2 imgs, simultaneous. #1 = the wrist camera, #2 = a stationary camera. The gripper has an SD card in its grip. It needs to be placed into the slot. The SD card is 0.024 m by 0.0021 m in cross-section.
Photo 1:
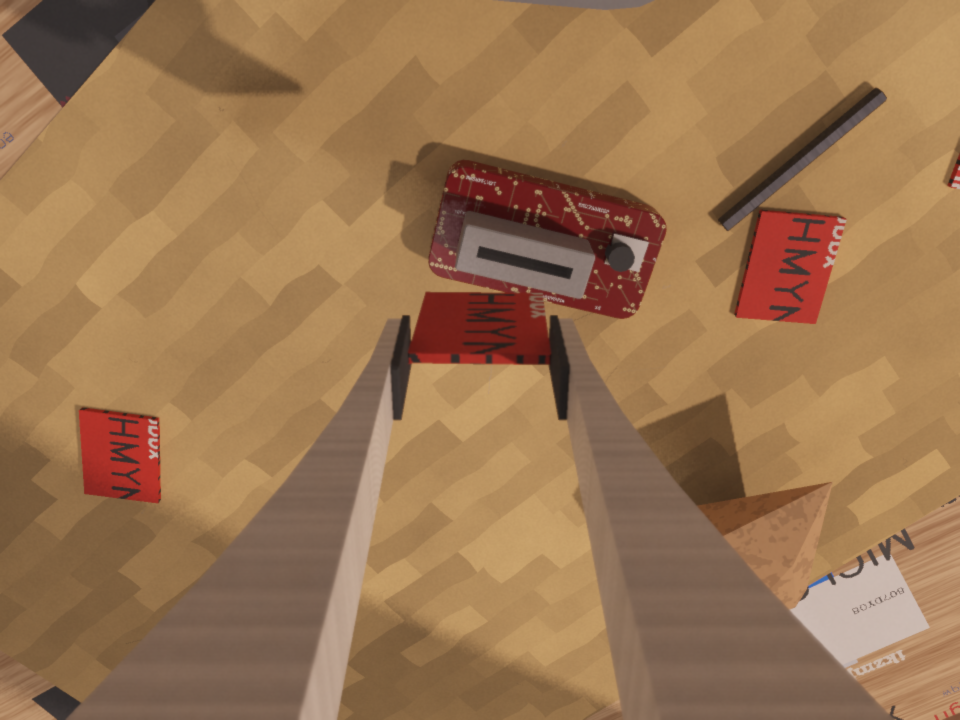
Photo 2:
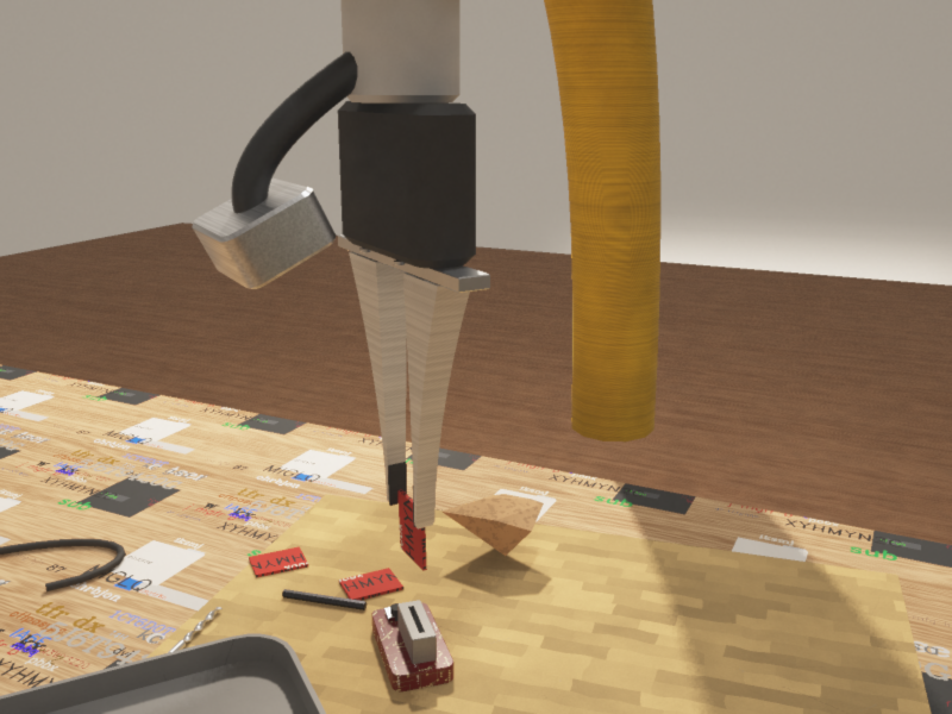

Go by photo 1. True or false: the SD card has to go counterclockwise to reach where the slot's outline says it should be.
False.
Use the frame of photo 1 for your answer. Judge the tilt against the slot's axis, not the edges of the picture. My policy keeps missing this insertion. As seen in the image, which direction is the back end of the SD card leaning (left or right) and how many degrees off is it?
Left, 2 degrees
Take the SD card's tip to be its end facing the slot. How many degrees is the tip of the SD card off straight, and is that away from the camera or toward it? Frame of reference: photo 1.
2°, away from the camera
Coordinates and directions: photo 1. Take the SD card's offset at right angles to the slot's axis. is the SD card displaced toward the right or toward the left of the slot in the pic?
toward the left
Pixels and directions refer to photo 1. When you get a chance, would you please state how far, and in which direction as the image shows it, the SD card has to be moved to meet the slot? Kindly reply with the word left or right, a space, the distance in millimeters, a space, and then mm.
right 10.1 mm
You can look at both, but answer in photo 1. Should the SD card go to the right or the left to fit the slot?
It should go to the right.
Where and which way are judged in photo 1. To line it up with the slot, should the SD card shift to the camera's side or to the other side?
the other side
